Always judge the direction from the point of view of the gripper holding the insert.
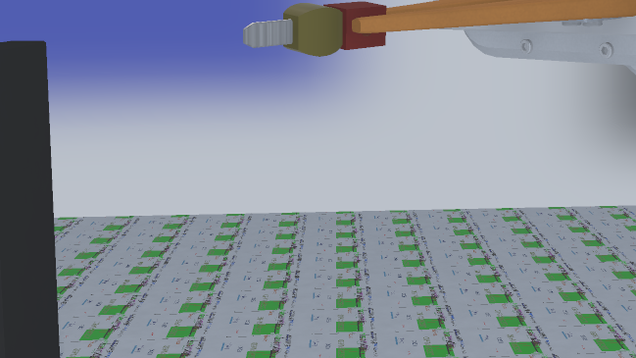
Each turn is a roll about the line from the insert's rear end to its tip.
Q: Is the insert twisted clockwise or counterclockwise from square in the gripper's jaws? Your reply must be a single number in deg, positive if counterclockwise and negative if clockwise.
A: 6.6

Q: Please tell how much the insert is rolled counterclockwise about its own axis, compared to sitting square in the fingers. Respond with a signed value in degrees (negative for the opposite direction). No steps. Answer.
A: 6.6
